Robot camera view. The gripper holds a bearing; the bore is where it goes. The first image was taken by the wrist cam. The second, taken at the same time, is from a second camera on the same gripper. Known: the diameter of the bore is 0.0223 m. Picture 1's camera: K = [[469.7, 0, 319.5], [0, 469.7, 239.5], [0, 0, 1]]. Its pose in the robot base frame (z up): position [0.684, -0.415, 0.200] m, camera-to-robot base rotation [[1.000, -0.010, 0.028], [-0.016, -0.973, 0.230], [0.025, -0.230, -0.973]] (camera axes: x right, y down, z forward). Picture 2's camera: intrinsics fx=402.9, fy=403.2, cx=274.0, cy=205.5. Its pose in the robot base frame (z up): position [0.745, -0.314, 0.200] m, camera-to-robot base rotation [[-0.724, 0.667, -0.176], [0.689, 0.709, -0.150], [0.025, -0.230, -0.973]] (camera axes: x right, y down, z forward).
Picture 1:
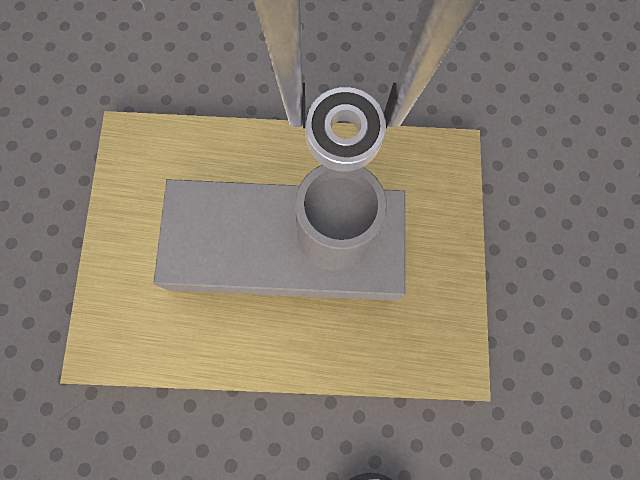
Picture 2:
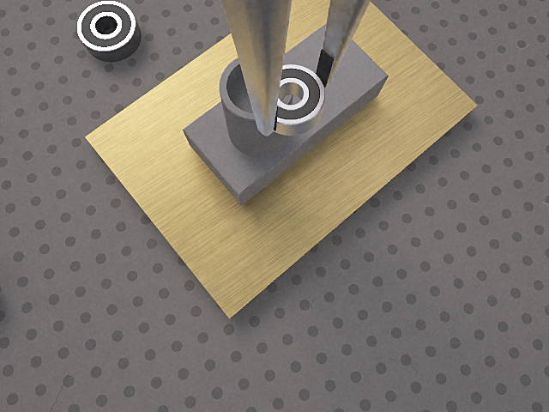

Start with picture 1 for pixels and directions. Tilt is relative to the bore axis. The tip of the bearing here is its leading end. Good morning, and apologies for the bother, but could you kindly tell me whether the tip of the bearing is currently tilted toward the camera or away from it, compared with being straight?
Away

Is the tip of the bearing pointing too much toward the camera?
No

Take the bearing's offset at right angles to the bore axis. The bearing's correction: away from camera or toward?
Toward the camera.

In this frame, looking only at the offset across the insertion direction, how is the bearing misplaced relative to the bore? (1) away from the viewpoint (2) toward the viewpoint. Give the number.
1

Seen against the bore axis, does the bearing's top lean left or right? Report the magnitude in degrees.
Right, 1.0°

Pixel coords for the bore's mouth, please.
(341, 203)

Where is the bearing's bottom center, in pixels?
(343, 134)

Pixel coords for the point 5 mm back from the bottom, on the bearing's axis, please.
(345, 127)

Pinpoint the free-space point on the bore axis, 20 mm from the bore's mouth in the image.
(346, 180)

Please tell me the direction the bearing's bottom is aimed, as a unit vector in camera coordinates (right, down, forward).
[-0.03, 0.15, 0.99]

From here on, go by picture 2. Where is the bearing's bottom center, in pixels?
(290, 105)

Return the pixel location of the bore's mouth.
(256, 85)

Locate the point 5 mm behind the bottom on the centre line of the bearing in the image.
(290, 97)

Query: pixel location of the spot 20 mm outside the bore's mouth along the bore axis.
(255, 53)

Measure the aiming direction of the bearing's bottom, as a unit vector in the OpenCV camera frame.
[0.03, 0.29, 0.96]

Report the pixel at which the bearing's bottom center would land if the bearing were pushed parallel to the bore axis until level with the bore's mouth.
(288, 119)

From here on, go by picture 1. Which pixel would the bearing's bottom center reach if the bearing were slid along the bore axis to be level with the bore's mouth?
(341, 149)
